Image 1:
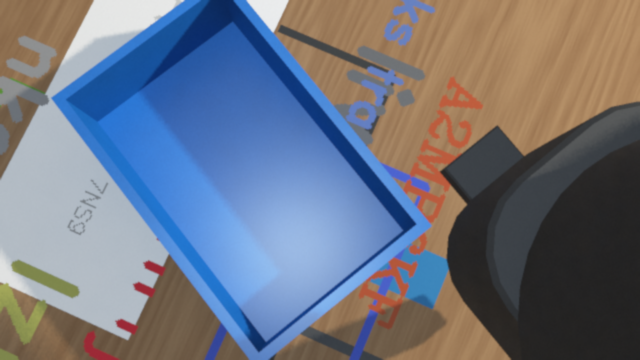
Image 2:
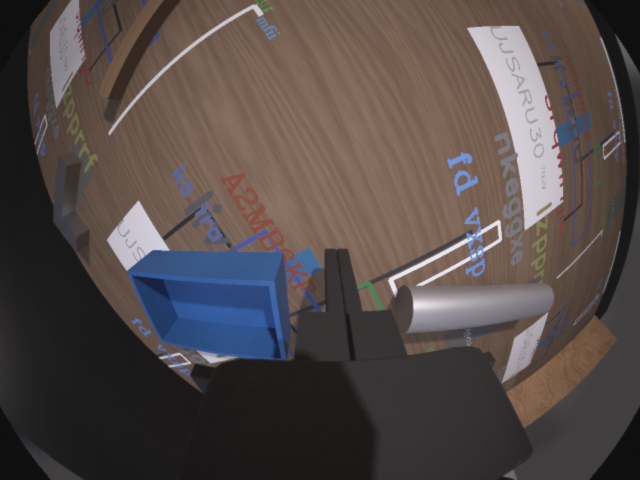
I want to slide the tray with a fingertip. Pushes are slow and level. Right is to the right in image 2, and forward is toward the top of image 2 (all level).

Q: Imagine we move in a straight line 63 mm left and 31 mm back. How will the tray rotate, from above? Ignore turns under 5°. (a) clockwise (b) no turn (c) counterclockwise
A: b

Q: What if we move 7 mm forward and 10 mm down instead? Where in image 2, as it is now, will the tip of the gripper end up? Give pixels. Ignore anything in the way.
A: [335, 241]

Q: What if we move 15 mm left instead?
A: [314, 257]

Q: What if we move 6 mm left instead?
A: [326, 257]

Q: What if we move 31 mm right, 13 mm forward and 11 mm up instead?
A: [387, 246]
